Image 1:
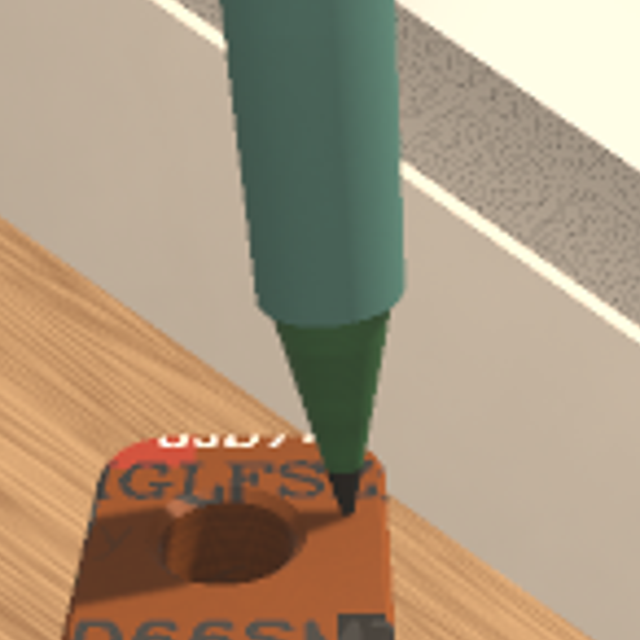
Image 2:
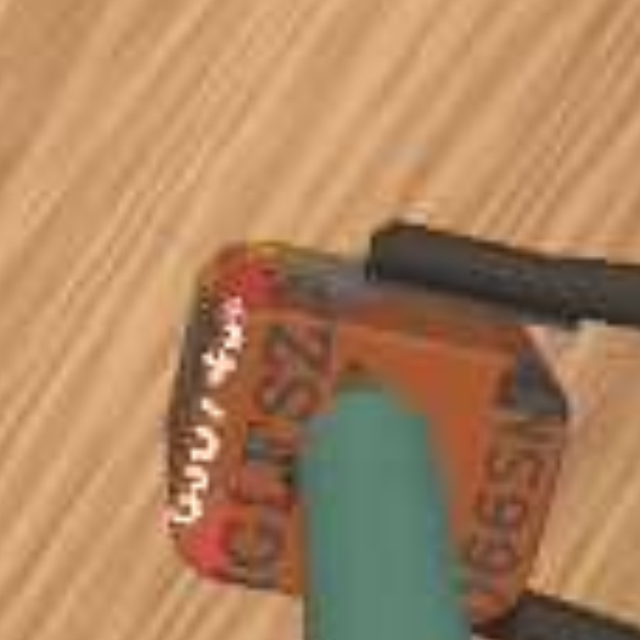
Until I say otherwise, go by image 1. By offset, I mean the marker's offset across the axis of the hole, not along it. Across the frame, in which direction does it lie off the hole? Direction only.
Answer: right
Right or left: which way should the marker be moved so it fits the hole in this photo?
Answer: left
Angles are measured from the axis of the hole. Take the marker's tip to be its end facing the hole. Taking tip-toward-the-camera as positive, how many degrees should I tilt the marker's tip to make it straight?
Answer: -1.8 degrees
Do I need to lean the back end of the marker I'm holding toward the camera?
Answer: Yes.
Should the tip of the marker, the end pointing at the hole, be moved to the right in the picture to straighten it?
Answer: No
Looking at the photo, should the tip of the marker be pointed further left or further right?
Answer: It should be pointed further left.
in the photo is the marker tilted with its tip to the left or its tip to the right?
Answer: right
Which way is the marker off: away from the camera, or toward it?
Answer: away
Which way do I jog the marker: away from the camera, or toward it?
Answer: toward
